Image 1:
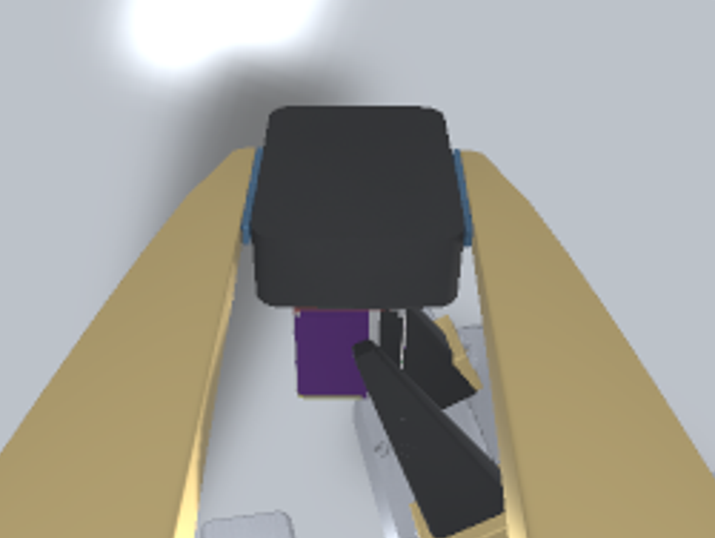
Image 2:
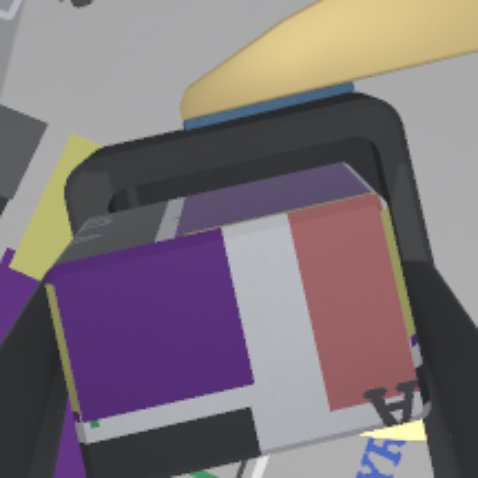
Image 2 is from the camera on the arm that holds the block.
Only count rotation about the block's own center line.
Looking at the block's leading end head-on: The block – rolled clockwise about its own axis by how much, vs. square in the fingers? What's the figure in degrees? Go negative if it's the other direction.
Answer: 11
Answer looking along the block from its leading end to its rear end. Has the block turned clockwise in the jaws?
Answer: yes
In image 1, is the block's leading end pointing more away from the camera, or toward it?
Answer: toward
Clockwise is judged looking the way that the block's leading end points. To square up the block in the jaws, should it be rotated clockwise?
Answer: yes
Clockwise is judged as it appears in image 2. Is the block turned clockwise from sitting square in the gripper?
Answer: no
